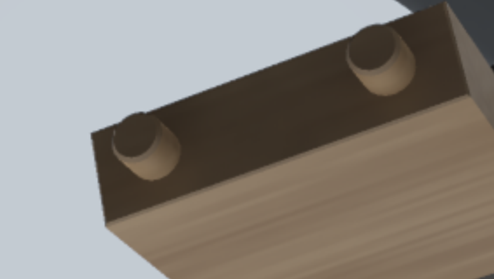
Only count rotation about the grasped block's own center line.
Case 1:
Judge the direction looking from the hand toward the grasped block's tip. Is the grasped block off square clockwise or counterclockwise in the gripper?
counterclockwise

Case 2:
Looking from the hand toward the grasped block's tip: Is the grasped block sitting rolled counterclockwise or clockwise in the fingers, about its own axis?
counterclockwise

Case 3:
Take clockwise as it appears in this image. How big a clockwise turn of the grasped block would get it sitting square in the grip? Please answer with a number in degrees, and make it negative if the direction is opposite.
-17

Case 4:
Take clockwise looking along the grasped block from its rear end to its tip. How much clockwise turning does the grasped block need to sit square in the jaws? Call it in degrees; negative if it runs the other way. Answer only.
17
